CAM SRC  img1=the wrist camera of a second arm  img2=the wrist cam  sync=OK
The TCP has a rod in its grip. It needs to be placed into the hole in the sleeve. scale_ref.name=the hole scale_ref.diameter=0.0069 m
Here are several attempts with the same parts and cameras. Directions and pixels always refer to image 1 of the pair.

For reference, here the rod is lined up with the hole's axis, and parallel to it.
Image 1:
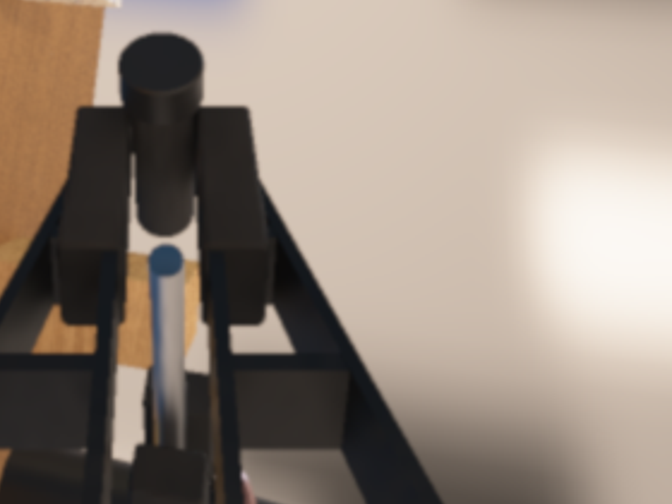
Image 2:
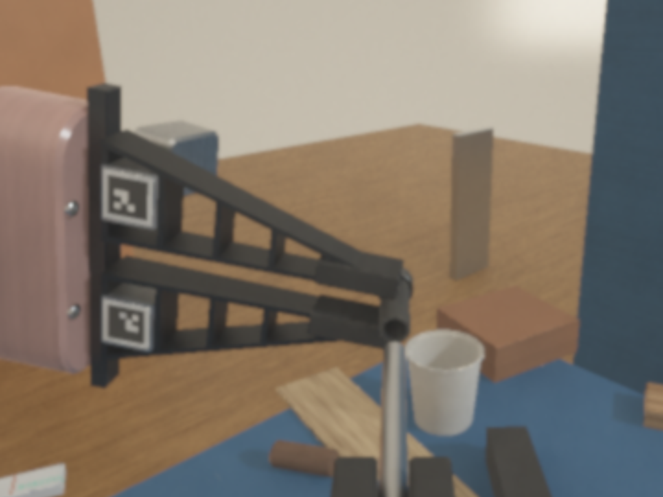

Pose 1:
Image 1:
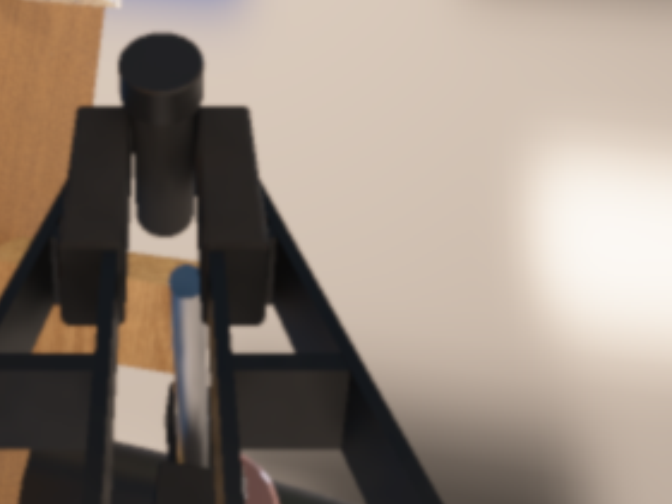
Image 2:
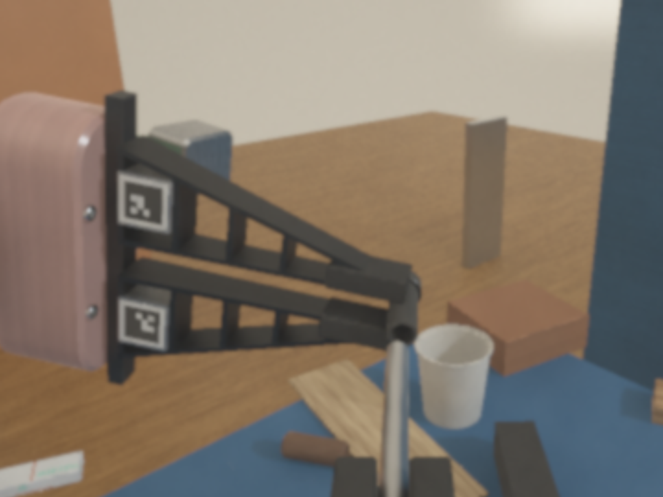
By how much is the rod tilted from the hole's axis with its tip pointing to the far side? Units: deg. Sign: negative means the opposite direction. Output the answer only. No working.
0
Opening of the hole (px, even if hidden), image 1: [164, 212]

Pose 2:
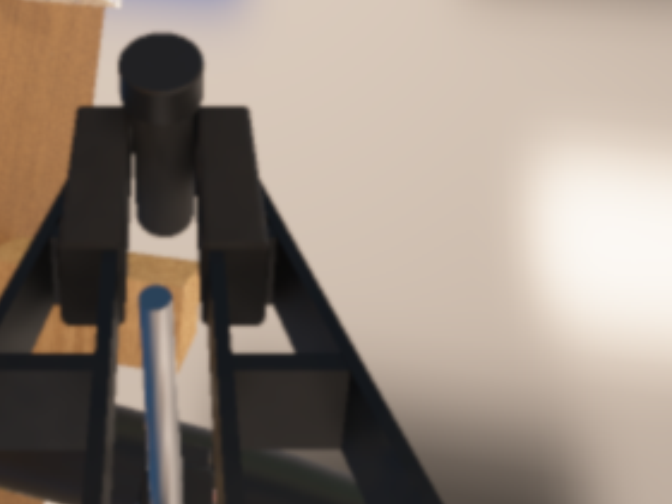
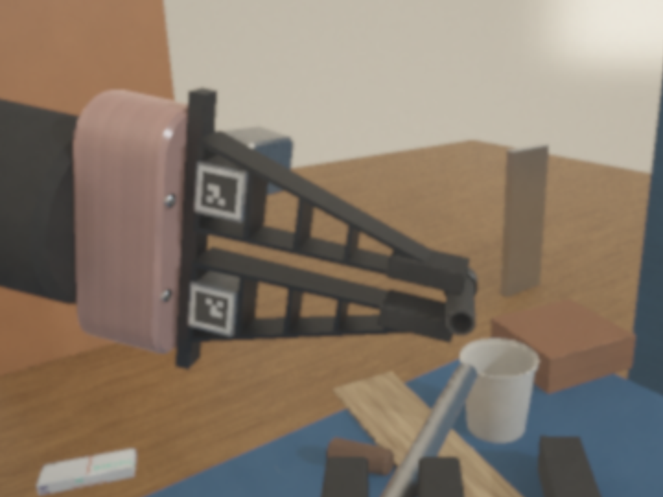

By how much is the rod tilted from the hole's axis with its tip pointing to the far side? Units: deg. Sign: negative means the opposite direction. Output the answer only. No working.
16
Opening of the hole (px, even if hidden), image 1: [164, 212]

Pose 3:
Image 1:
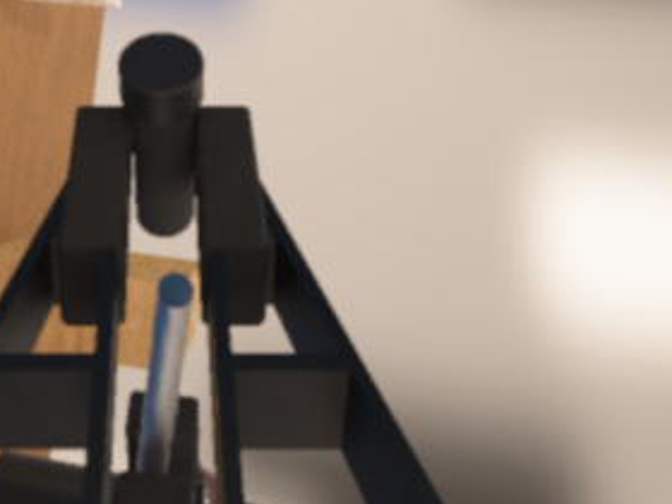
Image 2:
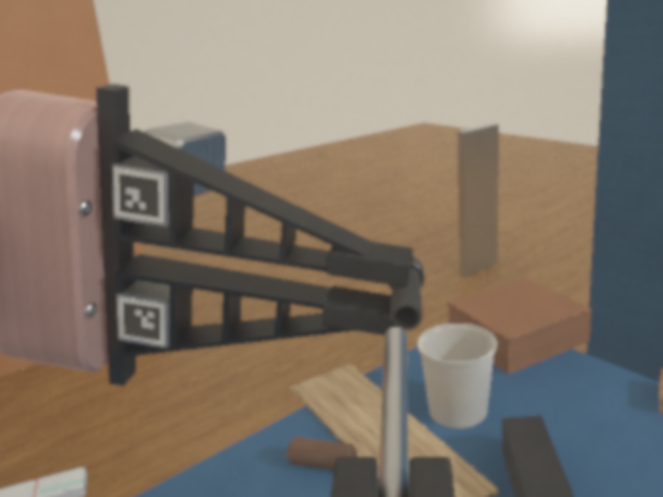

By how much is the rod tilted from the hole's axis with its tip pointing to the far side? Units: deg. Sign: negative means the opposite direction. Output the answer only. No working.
0
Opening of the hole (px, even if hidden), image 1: [164, 212]
